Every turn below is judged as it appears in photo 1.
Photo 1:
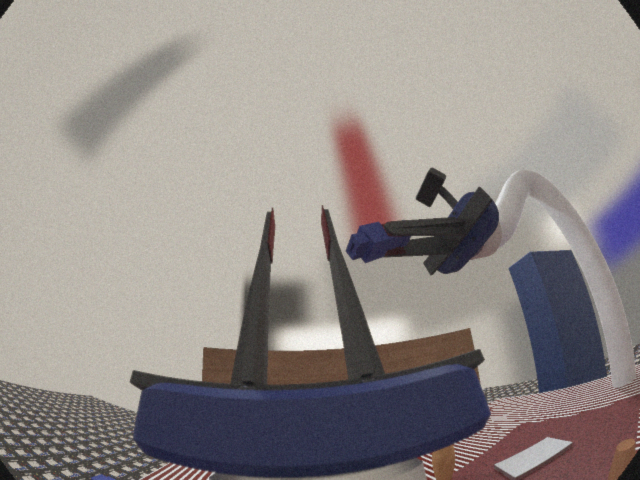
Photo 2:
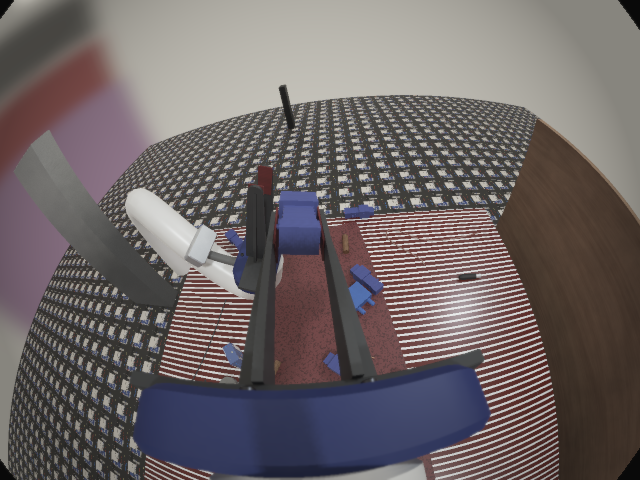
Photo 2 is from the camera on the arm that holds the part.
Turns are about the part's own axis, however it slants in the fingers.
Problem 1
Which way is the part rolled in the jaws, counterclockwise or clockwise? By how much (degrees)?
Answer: Counterclockwise, 4.5°
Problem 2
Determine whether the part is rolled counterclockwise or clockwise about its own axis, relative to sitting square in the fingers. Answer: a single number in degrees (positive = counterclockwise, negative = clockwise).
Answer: 4.5
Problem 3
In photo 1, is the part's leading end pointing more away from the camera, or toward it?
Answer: Toward
